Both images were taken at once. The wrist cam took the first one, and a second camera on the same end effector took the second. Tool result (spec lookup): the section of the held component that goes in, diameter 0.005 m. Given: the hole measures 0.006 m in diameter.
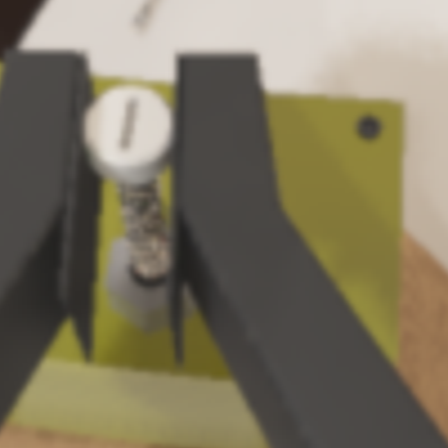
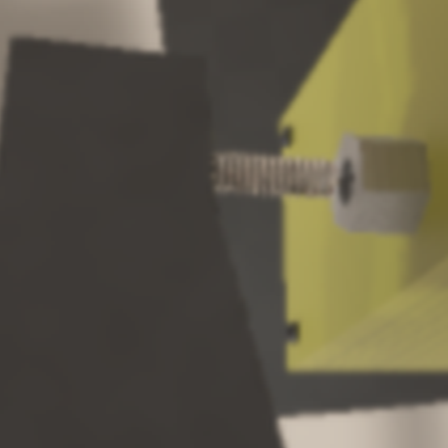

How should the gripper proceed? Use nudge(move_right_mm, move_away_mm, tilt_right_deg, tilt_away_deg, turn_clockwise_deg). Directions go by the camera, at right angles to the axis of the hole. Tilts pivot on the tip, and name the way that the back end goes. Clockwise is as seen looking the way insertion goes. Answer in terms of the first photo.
nudge(-0.2, -0.1, 0, 0, 0)
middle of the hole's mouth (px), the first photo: [150, 268]
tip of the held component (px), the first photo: [151, 261]
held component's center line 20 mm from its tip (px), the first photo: [140, 194]
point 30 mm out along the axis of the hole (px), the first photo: [132, 165]
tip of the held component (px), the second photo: [330, 179]
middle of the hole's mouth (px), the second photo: [346, 182]
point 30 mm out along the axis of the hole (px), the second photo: [96, 164]
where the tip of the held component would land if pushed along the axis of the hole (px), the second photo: [346, 180]
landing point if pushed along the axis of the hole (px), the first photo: [152, 266]
